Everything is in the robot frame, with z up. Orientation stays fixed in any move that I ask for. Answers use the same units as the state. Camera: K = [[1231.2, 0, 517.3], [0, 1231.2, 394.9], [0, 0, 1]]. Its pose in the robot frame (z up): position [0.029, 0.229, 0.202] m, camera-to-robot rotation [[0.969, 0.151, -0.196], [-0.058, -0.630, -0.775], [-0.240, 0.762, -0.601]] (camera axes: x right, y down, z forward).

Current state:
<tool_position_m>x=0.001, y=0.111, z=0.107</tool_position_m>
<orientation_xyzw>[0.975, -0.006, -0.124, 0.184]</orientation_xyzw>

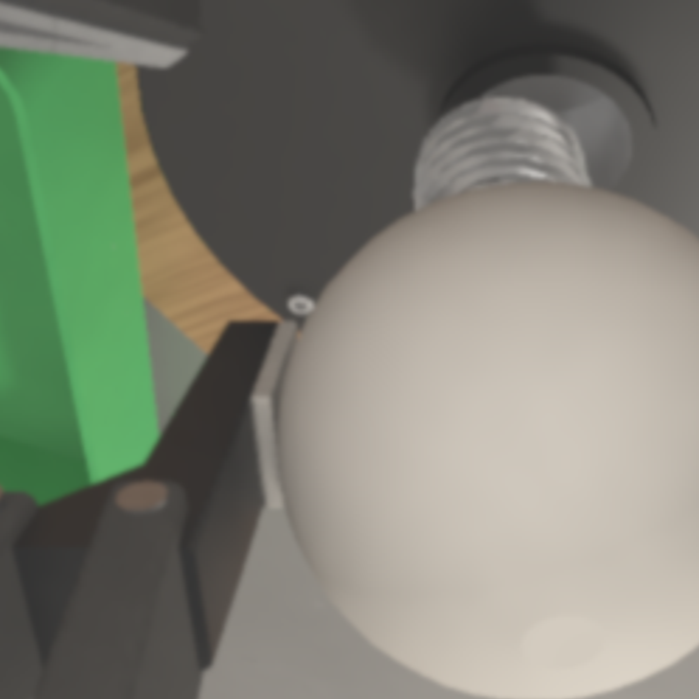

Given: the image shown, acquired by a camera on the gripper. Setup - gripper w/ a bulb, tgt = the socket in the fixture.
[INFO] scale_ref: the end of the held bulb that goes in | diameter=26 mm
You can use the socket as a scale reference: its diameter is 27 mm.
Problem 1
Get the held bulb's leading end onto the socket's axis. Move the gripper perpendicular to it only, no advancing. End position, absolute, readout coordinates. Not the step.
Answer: x=0.008, y=0.109, z=0.106
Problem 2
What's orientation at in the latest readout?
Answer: [0.975, -0.006, -0.124, 0.184]
